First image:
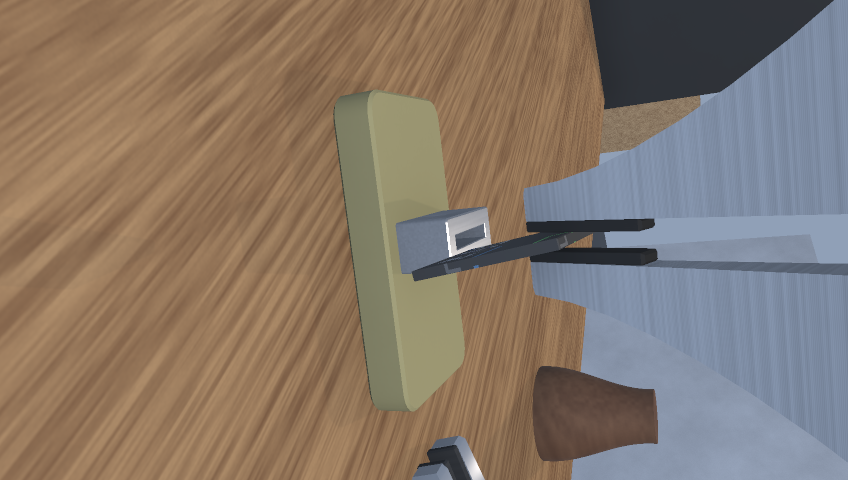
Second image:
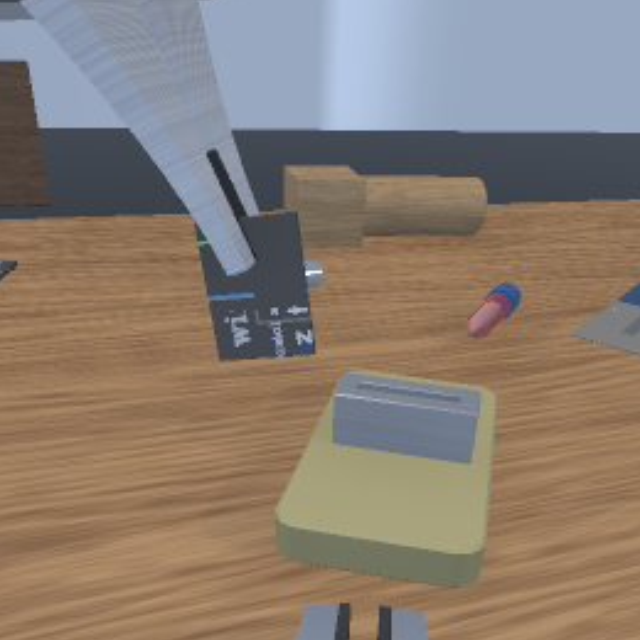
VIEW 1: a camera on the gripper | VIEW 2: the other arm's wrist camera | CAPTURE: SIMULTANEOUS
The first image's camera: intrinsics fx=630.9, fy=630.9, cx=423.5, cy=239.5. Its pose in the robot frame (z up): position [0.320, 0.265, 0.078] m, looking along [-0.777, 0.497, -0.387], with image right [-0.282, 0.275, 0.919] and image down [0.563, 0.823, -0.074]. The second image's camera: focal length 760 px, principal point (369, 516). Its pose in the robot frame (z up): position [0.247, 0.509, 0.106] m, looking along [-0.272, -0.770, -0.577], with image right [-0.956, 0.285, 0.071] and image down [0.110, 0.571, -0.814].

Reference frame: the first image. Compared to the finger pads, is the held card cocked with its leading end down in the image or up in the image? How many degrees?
down, 9.7 deg
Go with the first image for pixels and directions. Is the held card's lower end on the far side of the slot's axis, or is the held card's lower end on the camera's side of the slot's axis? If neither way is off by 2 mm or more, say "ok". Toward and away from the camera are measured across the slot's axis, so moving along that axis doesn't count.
camera's side
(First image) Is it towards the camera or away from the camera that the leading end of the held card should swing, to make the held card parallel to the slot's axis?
towards
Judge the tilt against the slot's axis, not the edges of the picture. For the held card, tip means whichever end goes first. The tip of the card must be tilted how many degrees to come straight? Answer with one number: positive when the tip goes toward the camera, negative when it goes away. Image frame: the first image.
+13.1°
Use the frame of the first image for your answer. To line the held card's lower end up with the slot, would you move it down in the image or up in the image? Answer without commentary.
up
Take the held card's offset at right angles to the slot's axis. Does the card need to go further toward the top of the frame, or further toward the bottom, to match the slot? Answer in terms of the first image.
Further toward the top
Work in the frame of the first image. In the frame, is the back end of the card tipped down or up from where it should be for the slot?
up
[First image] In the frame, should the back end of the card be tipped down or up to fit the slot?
down
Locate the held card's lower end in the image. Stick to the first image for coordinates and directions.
(443, 264)
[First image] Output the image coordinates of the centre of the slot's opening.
(471, 236)
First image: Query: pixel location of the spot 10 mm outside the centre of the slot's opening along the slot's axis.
(507, 233)
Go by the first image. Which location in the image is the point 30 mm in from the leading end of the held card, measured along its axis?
(573, 234)
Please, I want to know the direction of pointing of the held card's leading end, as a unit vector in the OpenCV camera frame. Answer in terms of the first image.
[-0.79, 0.21, 0.58]
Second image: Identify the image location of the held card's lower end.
(267, 357)
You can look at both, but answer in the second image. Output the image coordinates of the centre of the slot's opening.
(409, 392)
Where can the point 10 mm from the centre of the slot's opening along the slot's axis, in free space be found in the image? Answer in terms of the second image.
(413, 353)
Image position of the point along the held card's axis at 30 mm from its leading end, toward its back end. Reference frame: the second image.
(246, 226)
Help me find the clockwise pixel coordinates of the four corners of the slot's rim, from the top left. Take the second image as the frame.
(359, 381), (461, 396), (460, 402), (356, 387)
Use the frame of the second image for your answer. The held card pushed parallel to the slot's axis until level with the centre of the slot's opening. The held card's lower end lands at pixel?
(267, 375)
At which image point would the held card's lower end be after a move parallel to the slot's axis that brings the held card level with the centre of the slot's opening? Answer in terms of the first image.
(423, 265)
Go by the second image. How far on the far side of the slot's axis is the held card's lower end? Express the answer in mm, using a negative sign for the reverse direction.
4.6
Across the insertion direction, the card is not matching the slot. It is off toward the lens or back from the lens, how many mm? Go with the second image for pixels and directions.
Back from the lens, 4.6 mm.
